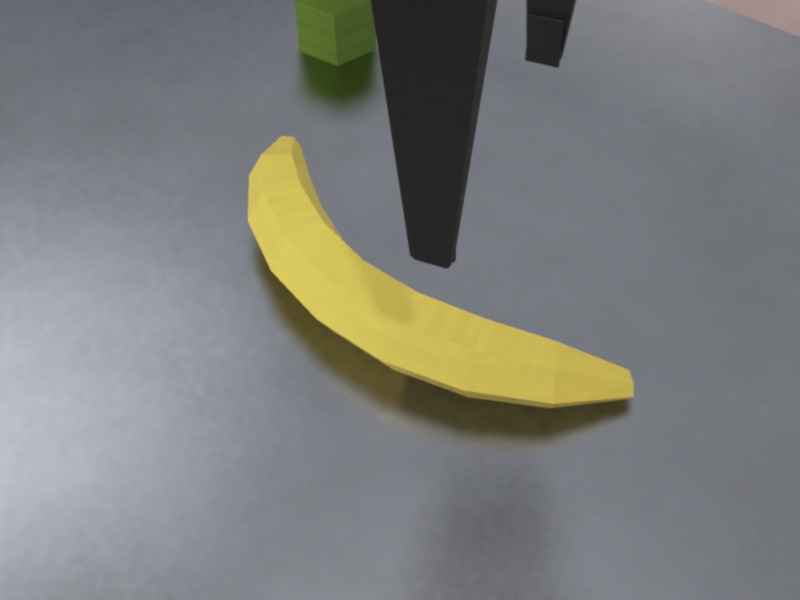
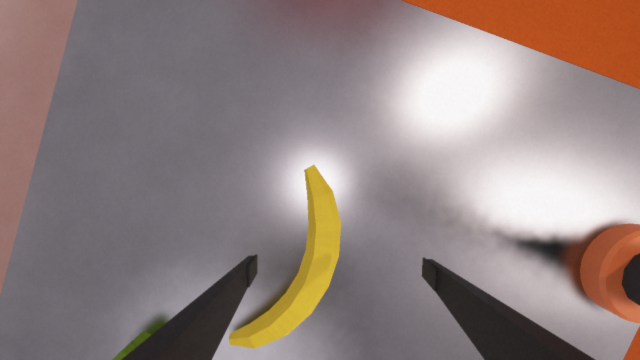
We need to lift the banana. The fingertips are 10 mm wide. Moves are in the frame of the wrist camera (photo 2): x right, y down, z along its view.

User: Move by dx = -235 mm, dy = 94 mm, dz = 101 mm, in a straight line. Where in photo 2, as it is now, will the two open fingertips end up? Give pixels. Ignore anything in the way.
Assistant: (33, 327) and (126, 329)

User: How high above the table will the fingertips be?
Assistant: 20 mm

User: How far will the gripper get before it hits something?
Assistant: All the way

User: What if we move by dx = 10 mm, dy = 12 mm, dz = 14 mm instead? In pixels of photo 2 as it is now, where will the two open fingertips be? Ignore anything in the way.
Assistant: (279, 276) and (428, 279)

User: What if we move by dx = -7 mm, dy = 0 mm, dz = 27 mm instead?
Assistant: (258, 249) and (394, 252)

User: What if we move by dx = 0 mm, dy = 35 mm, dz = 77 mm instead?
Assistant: (280, 275) and (385, 277)

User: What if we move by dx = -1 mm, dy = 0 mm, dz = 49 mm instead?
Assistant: (273, 241) and (394, 243)
